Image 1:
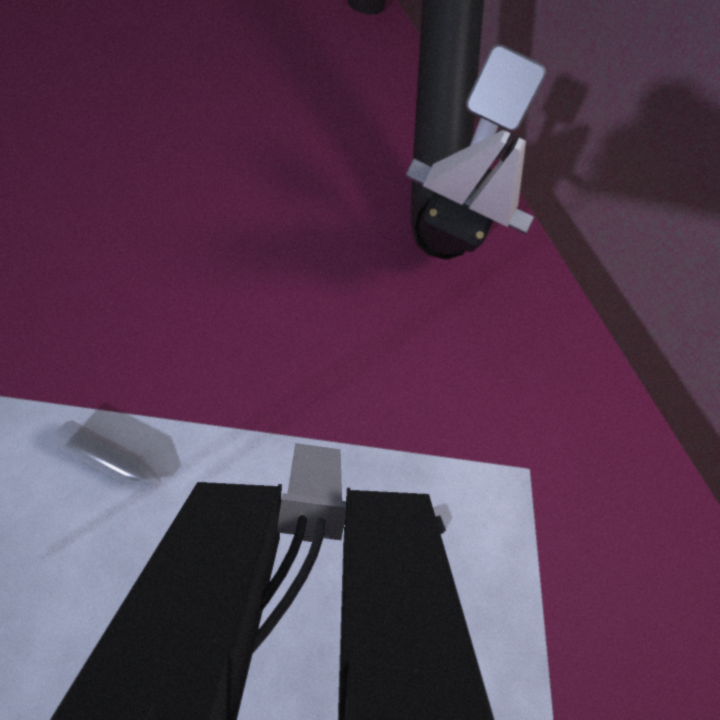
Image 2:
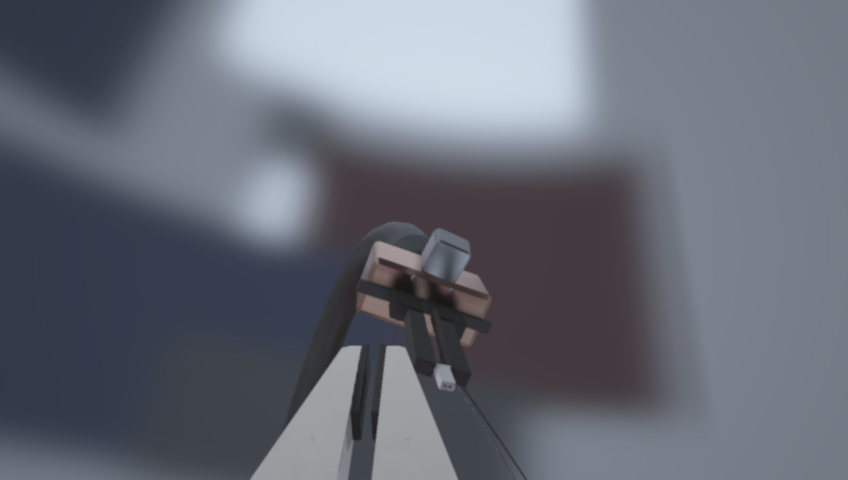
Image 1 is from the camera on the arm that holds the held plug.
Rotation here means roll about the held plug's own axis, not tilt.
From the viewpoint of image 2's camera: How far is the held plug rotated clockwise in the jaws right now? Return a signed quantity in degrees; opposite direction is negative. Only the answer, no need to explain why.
-6
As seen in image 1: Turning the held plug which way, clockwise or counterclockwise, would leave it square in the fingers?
counterclockwise
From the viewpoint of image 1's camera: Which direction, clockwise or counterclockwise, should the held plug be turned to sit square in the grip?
counterclockwise
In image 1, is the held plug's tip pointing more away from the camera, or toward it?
away
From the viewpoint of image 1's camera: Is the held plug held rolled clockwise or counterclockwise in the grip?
clockwise
